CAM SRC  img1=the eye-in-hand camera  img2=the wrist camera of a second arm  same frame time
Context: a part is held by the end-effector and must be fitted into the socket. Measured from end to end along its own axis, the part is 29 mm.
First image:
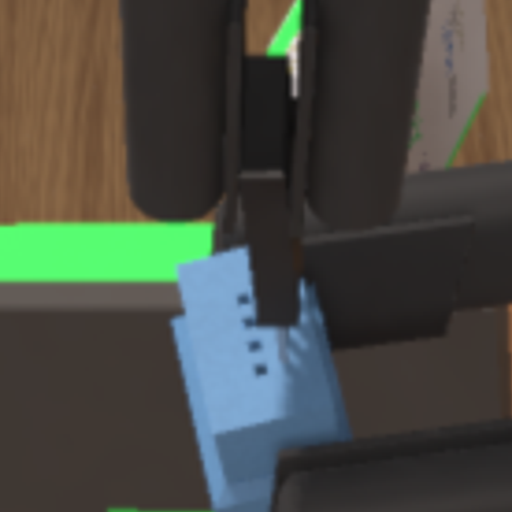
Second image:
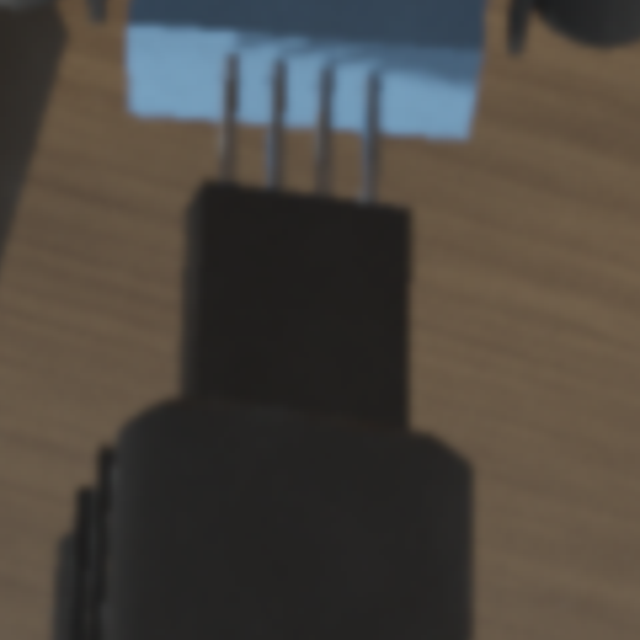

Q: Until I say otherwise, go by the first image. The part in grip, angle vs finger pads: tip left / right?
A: right
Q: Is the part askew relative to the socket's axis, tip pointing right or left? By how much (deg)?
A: left, 2 degrees
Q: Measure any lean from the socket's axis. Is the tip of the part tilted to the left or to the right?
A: The tip is tilted to the left.
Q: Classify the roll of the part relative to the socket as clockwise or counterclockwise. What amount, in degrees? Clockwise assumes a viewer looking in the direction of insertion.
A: clockwise, 14 degrees
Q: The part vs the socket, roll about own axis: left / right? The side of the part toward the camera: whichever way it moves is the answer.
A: left
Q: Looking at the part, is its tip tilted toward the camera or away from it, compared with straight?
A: away
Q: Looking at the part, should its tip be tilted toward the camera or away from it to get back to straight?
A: toward
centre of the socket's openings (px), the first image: [252, 333]
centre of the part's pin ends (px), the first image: [285, 322]
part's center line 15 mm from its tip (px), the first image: [275, 223]
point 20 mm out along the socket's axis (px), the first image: [224, 191]
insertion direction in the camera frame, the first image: [0.15, 0.39, 0.91]
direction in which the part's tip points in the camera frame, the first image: [0.11, 0.35, 0.93]
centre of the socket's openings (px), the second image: [301, 83]
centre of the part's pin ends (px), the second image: [302, 66]
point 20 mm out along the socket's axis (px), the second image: [272, 443]
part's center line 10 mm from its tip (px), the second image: [297, 245]
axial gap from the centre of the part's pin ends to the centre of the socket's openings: 0 mm
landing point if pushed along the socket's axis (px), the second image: [303, 57]
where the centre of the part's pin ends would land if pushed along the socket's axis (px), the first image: [286, 325]
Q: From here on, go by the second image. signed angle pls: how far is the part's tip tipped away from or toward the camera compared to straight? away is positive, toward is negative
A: +2°
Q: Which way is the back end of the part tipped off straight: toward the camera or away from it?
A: The back end is tipped toward the camera.
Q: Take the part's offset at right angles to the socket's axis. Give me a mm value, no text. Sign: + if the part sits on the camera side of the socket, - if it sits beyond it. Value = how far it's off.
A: 3
